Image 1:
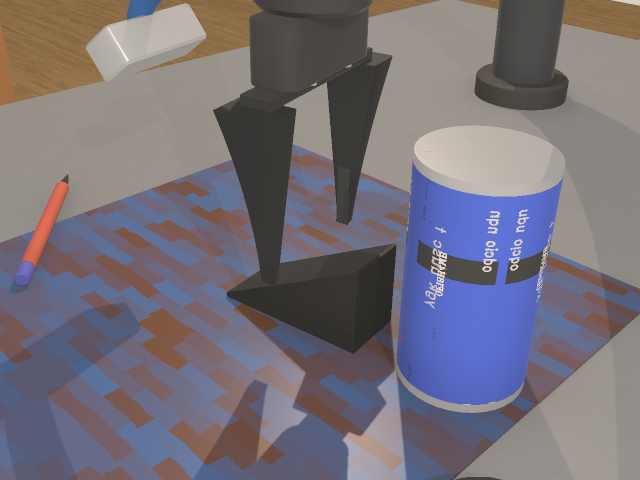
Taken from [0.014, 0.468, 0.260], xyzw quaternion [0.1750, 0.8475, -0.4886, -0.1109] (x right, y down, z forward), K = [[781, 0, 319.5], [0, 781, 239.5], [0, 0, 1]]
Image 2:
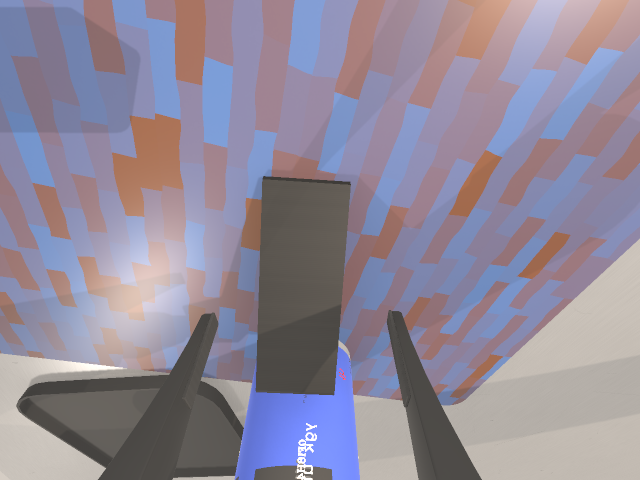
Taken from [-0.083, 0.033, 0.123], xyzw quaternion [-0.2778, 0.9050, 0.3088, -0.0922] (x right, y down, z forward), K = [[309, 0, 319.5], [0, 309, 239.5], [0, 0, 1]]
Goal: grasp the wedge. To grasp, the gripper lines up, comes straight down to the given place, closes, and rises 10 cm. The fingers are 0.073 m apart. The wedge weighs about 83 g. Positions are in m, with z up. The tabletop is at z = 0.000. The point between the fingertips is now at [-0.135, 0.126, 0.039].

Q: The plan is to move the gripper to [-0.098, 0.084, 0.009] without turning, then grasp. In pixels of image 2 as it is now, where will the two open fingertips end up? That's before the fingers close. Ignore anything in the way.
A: [189, 167] and [375, 163]

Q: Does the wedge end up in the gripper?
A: No.
